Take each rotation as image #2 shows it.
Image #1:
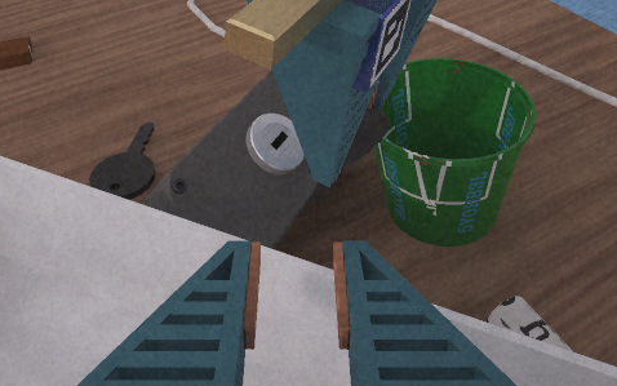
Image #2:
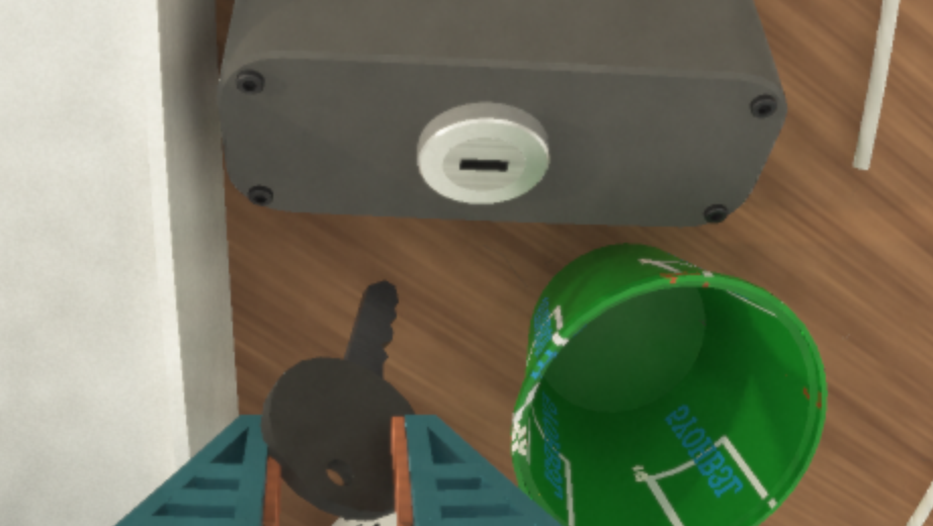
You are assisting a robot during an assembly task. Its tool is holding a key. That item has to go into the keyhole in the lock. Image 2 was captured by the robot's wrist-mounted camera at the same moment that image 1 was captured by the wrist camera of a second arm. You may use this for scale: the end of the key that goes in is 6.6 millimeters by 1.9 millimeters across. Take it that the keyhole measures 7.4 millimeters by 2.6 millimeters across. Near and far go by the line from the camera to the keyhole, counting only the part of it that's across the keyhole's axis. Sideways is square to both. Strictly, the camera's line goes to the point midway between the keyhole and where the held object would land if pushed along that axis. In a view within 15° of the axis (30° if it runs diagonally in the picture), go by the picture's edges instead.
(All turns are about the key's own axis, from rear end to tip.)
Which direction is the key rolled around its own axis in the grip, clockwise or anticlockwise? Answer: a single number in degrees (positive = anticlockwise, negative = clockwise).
-28
